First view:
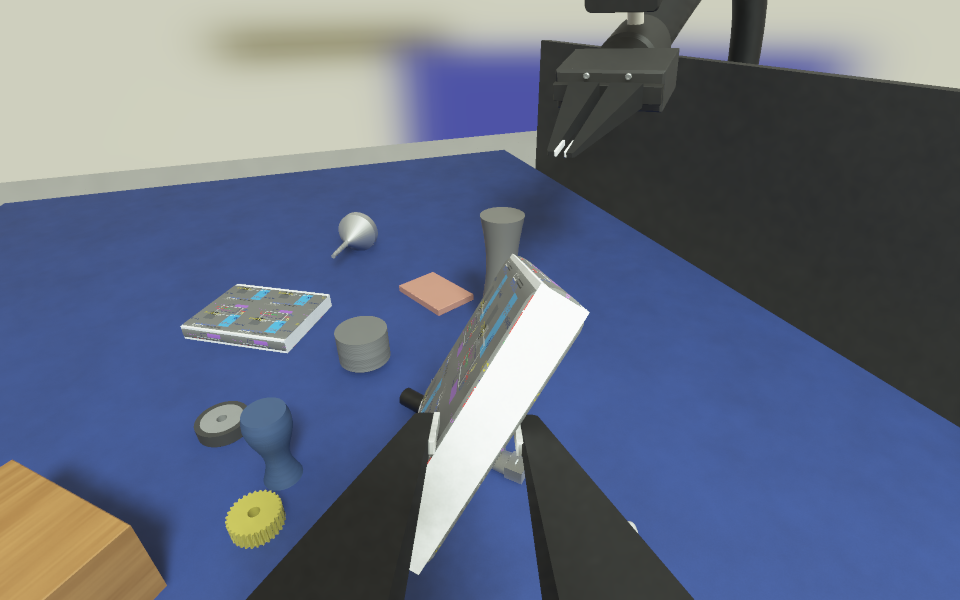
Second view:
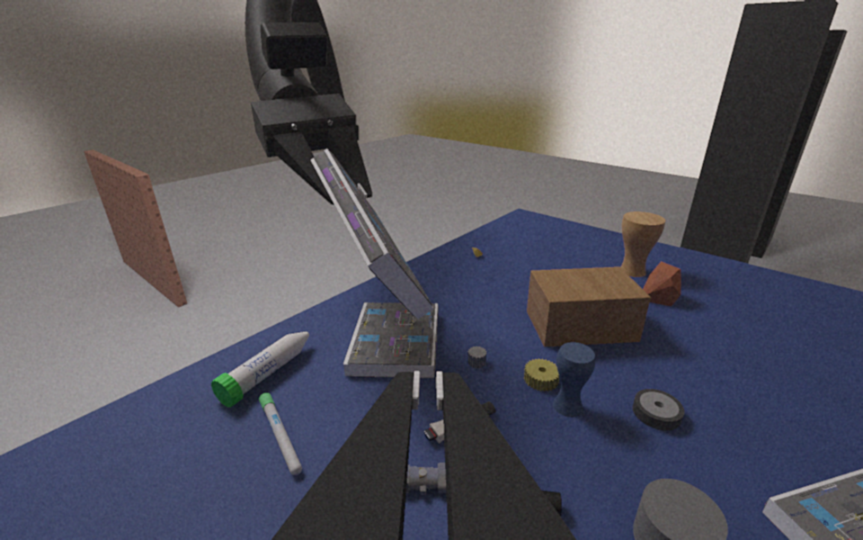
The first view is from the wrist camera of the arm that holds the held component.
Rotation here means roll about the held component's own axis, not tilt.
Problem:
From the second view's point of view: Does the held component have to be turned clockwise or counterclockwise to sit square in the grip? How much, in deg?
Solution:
clockwise, 30°

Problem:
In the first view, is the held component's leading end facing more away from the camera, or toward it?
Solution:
away

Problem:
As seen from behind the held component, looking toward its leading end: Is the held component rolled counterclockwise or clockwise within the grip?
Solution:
clockwise

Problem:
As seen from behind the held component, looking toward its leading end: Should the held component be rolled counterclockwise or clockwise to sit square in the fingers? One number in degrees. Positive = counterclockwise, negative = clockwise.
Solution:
30

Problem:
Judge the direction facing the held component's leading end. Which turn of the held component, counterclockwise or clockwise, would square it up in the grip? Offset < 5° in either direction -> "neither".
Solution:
clockwise
